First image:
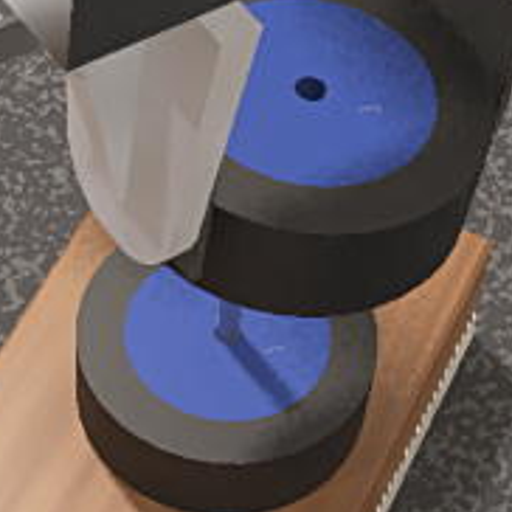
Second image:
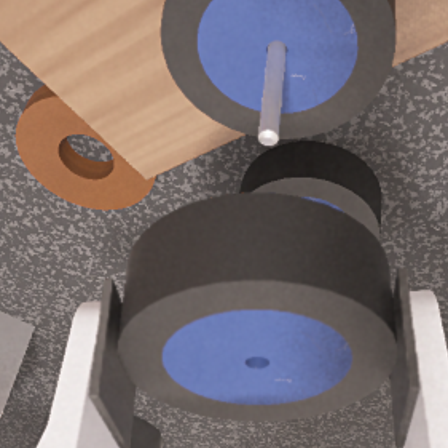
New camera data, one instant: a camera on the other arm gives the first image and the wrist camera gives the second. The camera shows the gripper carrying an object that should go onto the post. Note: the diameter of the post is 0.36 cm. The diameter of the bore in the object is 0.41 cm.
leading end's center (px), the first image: [291, 179]
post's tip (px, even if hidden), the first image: [238, 234]
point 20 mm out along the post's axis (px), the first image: [248, 142]
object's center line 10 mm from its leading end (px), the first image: [302, 126]
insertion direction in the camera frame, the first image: [-0.06, 0.53, 0.85]
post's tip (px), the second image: [267, 141]
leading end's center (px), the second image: [257, 279]
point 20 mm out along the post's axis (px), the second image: [259, 229]
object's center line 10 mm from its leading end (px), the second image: [257, 328]
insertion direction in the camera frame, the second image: [0.08, -0.88, 0.48]
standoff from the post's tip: 23 mm
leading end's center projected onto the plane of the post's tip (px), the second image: [267, 181]
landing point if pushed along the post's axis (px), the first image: [276, 284]
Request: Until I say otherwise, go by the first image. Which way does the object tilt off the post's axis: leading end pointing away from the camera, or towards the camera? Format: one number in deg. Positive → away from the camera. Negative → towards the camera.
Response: -2.8
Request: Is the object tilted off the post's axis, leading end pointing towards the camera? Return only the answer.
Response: yes
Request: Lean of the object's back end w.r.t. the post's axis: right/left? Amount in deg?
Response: 3.1° right
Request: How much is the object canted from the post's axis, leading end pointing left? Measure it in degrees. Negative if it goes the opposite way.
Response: 3.1
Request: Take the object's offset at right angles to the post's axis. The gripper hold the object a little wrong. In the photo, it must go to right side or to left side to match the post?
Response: Left side
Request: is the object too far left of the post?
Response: no
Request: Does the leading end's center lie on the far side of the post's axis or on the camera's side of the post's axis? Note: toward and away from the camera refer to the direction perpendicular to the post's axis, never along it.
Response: camera's side
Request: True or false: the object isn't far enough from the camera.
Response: True
